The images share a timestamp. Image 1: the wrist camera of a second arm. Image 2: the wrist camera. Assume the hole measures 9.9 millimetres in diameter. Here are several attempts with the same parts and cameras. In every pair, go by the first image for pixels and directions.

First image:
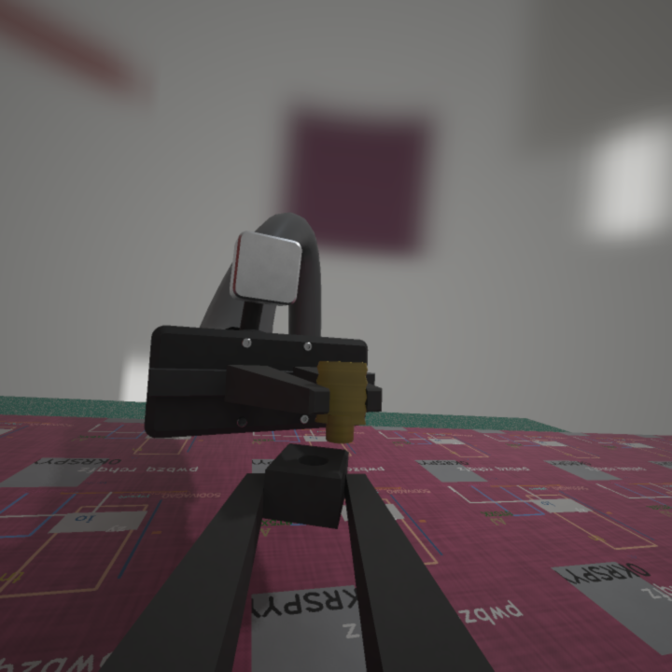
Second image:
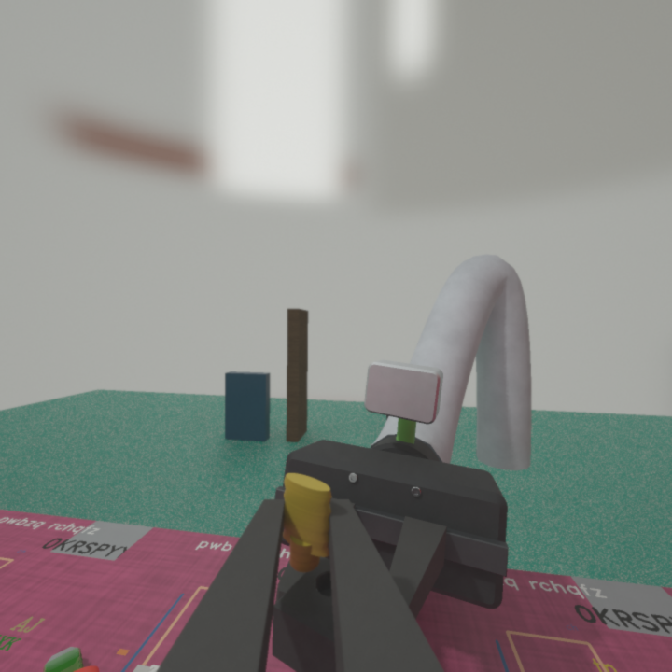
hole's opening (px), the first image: (312, 459)
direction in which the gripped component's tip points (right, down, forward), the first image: [-0.04, 1.00, -0.07]

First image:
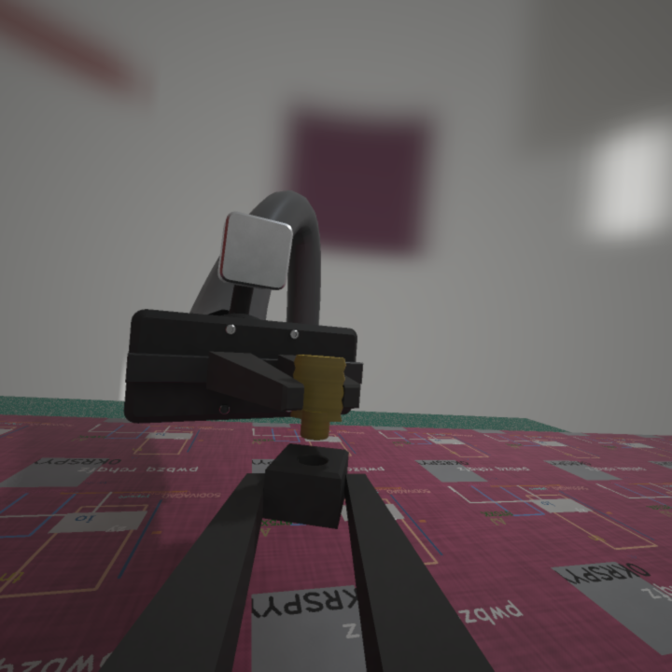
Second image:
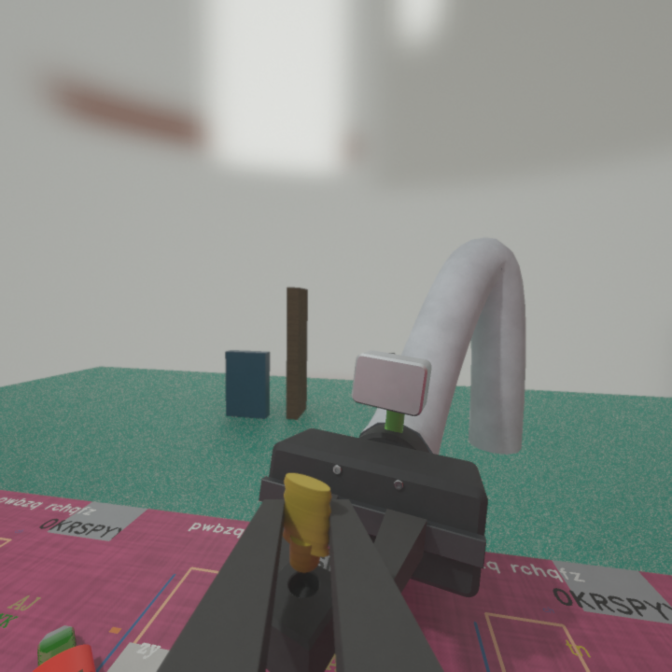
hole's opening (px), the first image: (312, 459)
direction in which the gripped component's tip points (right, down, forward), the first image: [-0.07, 1.00, -0.02]

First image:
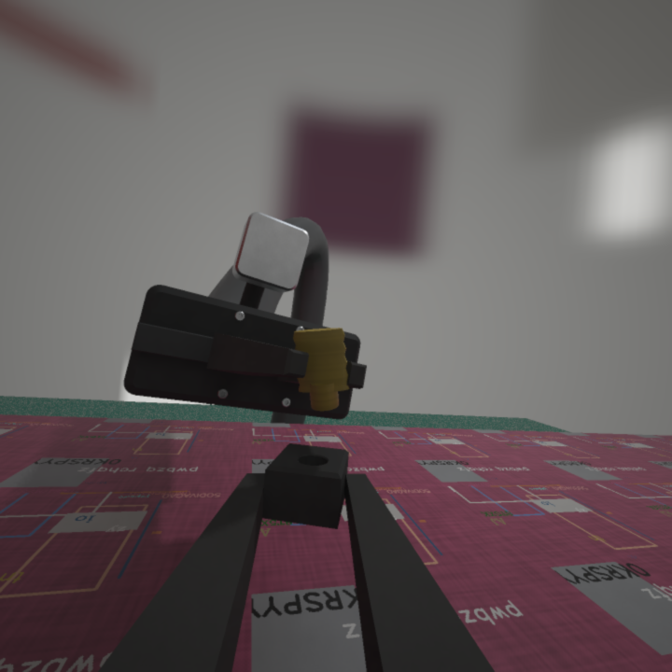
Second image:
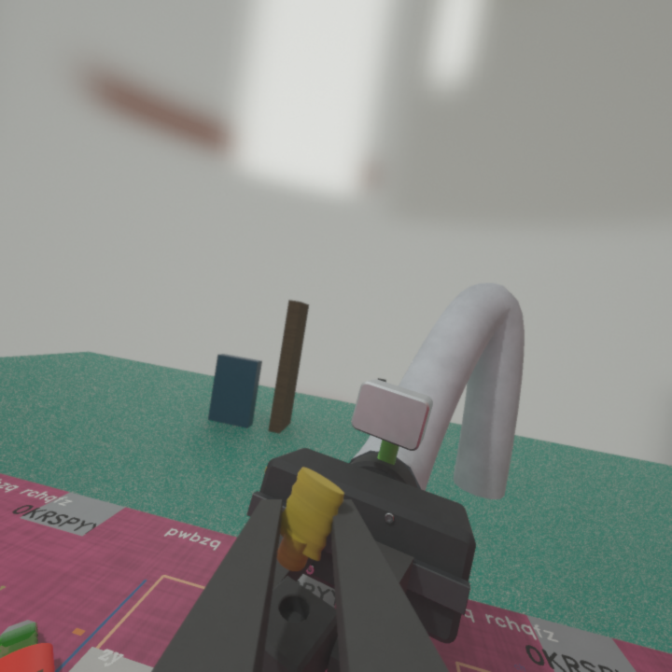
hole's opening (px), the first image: (312, 459)
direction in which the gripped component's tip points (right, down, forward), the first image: [0.08, 0.99, 0.14]

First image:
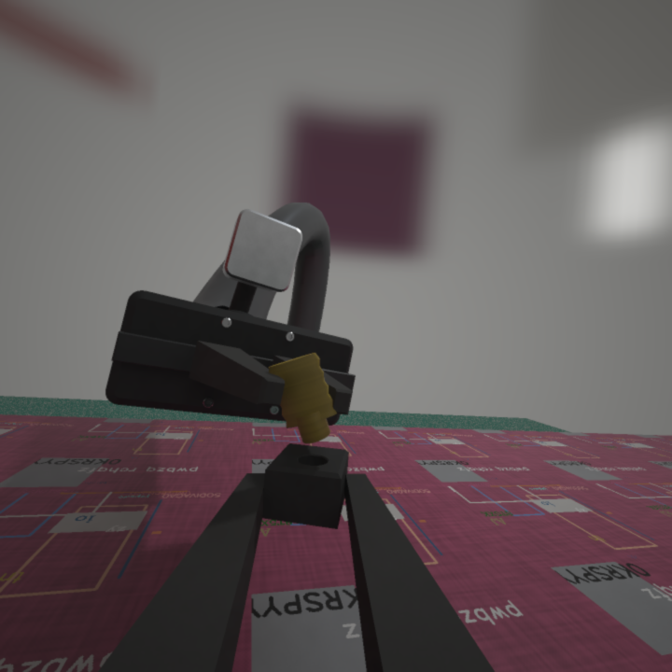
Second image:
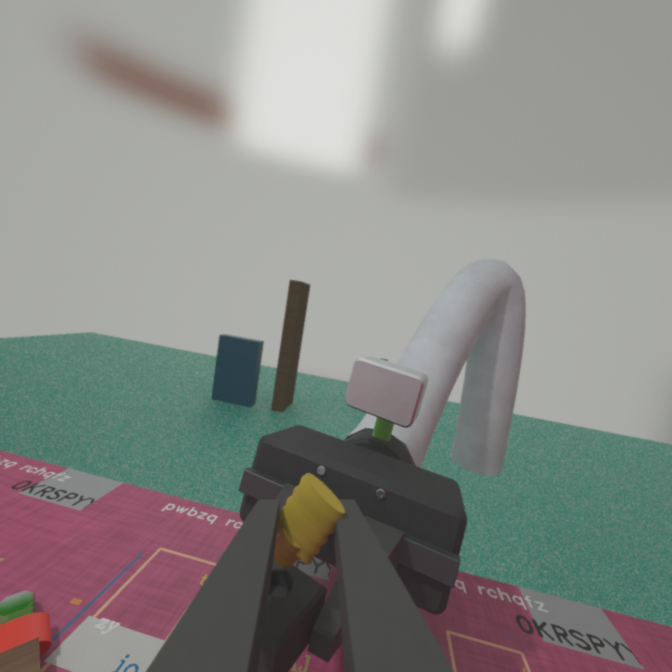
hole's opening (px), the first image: (312, 459)
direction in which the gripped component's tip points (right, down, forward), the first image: [0.30, 0.95, 0.03]
